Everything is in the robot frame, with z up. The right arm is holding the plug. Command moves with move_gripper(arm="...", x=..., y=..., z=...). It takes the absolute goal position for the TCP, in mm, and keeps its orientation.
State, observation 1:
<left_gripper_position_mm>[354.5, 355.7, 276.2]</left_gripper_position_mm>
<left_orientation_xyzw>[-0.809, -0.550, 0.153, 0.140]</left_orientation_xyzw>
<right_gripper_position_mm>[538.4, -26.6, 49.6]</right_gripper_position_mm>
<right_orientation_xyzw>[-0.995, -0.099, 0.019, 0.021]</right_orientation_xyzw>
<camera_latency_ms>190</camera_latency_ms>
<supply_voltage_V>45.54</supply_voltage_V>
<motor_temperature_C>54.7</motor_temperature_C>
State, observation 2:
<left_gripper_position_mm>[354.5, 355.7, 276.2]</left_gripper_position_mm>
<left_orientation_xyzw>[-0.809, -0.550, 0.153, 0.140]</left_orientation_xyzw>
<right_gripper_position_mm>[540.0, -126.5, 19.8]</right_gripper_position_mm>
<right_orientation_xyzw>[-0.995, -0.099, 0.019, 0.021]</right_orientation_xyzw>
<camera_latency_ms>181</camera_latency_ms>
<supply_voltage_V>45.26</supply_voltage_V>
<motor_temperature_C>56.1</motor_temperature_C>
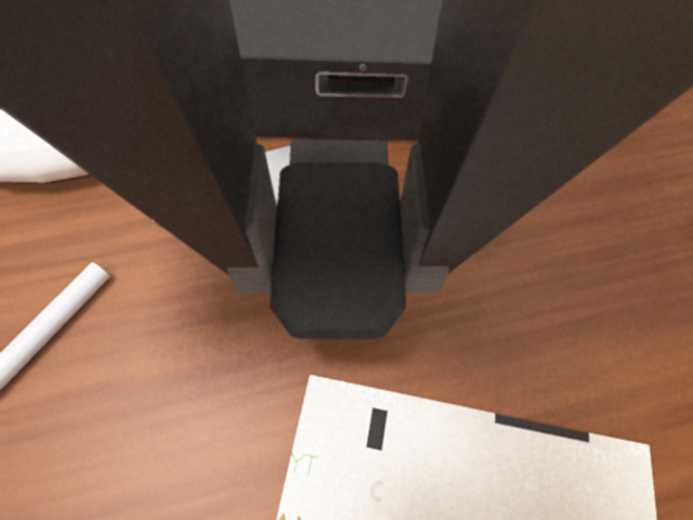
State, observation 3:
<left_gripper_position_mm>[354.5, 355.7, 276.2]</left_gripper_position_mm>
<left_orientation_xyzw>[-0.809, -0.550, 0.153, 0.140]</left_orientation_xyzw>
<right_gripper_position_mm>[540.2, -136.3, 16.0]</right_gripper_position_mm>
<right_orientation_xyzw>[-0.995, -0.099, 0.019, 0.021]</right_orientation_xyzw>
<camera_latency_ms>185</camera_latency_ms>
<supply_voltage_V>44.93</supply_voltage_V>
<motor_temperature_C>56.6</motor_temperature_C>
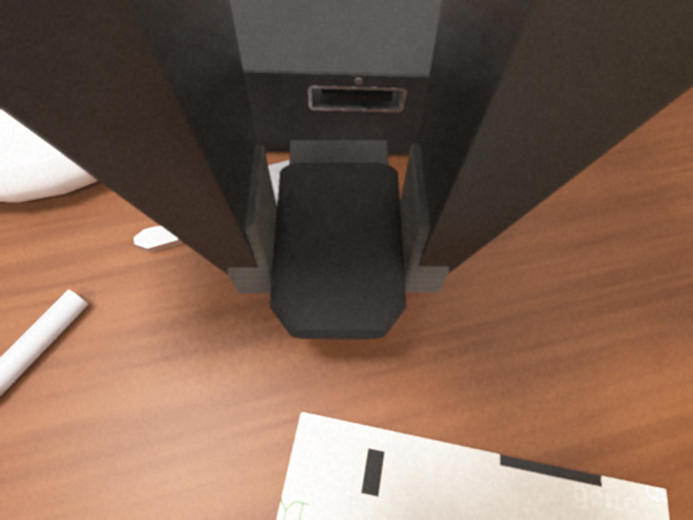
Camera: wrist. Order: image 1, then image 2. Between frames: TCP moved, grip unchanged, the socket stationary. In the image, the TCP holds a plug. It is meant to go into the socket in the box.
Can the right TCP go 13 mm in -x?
move_gripper(arm="right", x=527.2, y=-136.3, z=16.0)
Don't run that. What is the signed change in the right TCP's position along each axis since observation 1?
[1.8, -109.7, -33.6]
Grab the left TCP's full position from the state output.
[354.5, 355.7, 276.2]
